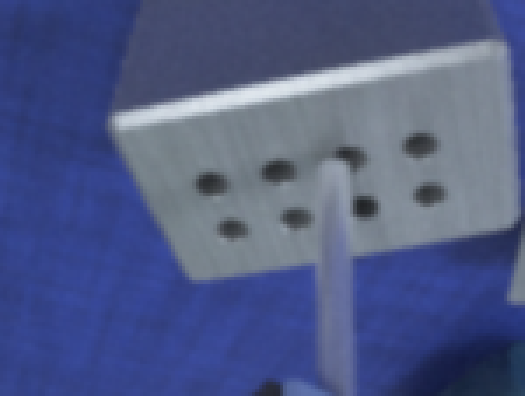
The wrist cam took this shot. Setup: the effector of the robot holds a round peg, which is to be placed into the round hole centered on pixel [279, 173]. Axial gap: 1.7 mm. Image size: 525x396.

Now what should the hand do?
Swing the round peg's rear end 9 degrees towards the camera, pivoting on its tip. Move the round peg 7.6 mm left and 2.2 mm away from the camera. Then slide it straight in.
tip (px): [333, 169]
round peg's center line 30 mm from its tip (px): [335, 372]
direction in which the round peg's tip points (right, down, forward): [-0.01, -0.77, 0.64]
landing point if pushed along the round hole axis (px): [333, 160]
